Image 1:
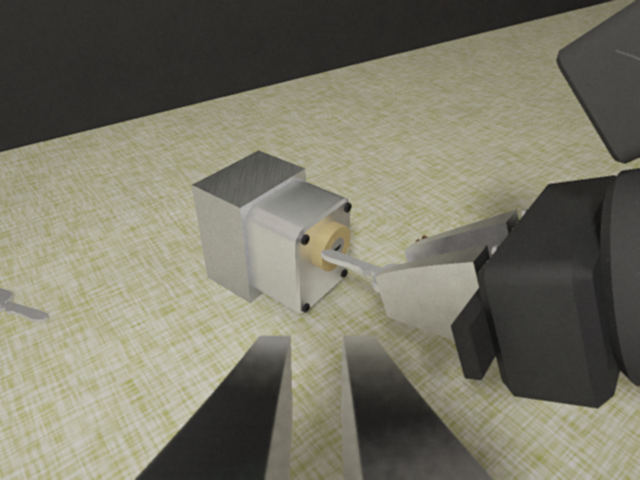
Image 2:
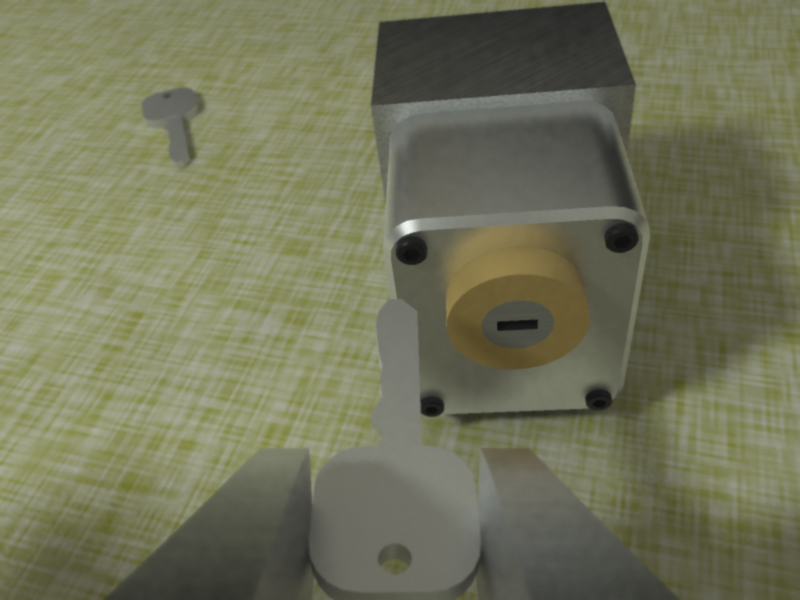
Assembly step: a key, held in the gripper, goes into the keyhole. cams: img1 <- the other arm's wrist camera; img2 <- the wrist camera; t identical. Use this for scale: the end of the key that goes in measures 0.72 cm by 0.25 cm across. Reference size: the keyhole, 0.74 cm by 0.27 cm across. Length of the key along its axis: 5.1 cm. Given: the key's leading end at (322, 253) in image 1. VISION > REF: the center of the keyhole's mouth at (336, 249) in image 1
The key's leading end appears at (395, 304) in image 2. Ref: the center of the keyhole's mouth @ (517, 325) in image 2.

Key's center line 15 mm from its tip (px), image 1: (349, 262)
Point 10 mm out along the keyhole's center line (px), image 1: (352, 256)
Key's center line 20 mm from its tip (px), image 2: (395, 394)
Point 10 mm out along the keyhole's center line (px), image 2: (522, 367)
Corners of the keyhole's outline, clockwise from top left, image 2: (497, 321), (538, 319), (537, 329), (497, 331)
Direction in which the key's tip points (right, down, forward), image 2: [0.00, -0.66, 0.75]
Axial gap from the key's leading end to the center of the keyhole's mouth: 6 mm
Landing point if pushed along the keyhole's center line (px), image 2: (396, 278)
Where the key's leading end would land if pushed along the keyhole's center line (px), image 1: (312, 248)
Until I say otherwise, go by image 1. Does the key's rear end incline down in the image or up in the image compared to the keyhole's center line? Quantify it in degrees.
5.0° up
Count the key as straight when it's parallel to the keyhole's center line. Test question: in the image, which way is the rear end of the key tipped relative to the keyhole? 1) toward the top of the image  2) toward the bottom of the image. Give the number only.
1
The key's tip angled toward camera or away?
away
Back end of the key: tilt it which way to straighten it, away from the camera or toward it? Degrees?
Away from the camera, 1.6°
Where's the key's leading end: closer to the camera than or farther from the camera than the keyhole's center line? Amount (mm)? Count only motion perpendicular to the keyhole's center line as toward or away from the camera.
24 mm closer
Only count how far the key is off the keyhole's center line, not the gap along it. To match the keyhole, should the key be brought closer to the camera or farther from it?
Farther
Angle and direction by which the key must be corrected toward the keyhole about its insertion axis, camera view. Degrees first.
6.1° counterclockwise
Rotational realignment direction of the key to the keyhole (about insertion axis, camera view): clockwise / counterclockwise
counterclockwise
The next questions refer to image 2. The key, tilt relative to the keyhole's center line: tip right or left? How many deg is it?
2.2° left
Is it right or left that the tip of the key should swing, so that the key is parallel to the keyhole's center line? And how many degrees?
2.2° right
